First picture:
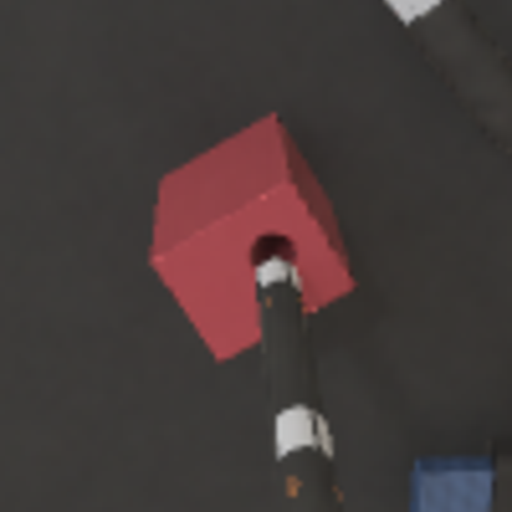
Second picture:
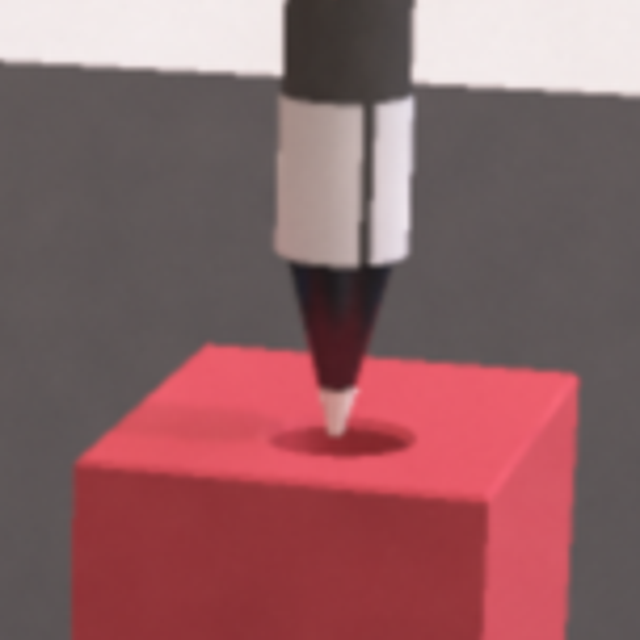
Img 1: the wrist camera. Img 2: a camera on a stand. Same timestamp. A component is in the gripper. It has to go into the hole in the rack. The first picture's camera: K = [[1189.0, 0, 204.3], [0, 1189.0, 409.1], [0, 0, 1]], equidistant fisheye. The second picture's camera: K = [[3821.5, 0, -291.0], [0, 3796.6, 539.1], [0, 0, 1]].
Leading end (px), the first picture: (273, 257)
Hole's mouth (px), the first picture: (273, 255)
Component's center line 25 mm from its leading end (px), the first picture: (281, 312)
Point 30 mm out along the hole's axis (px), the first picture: (283, 322)
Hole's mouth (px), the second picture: (338, 436)
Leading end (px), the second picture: (335, 432)
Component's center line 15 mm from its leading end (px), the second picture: (343, 182)
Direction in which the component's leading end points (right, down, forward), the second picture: [0.02, 0.96, 0.29]
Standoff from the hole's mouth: 0.2 mm
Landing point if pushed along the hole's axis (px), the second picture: (335, 435)
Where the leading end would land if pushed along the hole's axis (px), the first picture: (273, 257)
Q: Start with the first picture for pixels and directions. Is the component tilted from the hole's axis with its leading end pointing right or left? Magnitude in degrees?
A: 0°
